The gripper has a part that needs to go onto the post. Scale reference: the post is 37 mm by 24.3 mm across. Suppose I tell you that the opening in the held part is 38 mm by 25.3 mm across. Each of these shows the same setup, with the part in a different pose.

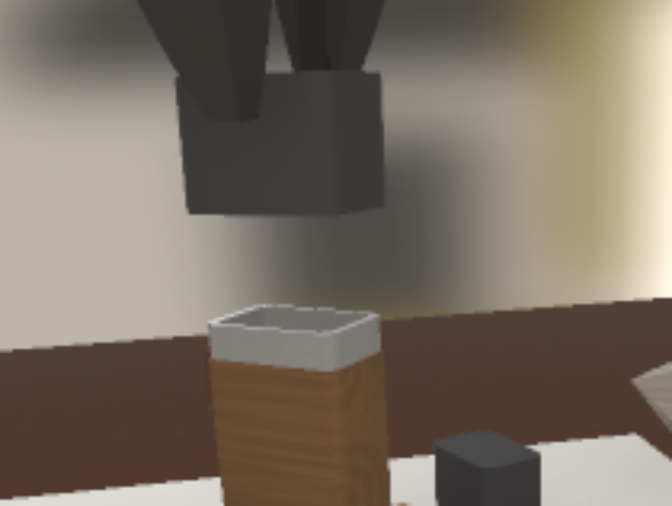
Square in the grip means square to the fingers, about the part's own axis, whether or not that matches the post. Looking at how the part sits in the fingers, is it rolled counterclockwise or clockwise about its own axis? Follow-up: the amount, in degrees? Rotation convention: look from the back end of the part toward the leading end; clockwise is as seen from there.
counterclockwise, 0.1°
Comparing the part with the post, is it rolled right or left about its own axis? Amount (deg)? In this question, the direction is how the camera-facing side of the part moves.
right, 1.2°
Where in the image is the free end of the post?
(293, 318)
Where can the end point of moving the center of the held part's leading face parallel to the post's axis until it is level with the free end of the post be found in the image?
(295, 321)
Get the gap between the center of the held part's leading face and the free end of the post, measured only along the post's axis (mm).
26 mm

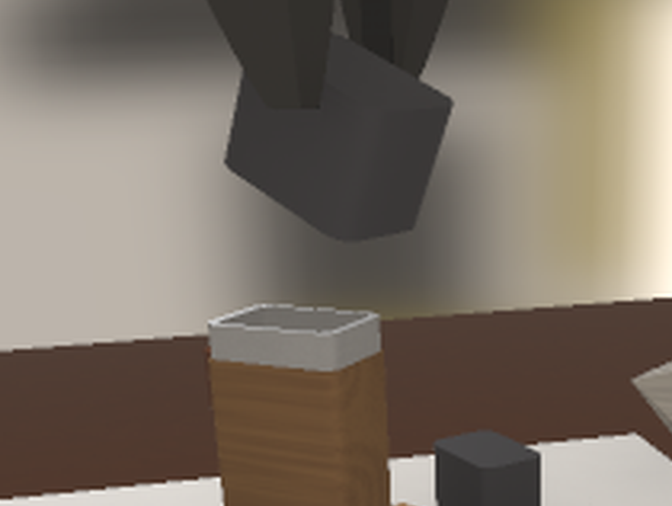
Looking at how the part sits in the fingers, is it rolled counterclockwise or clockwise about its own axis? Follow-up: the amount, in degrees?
clockwise, 10.0°
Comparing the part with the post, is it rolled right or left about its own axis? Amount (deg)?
left, 10.9°
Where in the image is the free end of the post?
(293, 318)
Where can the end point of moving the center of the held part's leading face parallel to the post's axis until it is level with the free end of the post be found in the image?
(328, 322)
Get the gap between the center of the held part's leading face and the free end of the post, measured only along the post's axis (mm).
30 mm

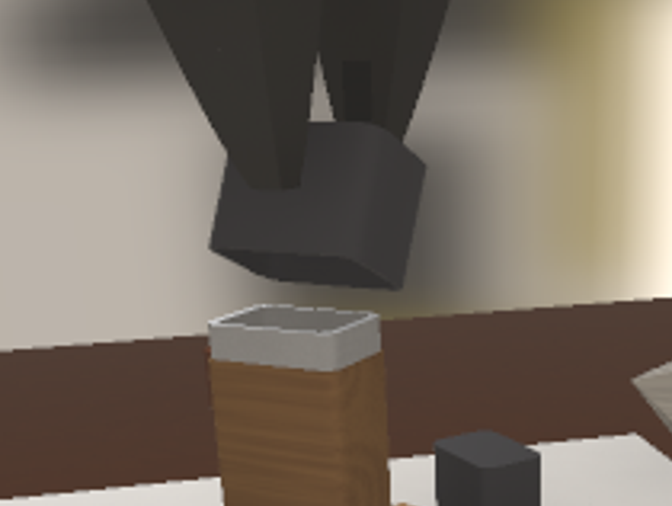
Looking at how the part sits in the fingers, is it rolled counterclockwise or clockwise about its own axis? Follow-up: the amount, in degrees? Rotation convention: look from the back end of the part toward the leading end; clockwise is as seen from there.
clockwise, 0.2°
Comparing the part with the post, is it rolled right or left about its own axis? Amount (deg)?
0.0°
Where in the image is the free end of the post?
(293, 318)
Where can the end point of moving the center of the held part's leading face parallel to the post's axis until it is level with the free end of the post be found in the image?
(310, 323)
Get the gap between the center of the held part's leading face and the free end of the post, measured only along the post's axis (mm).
13 mm
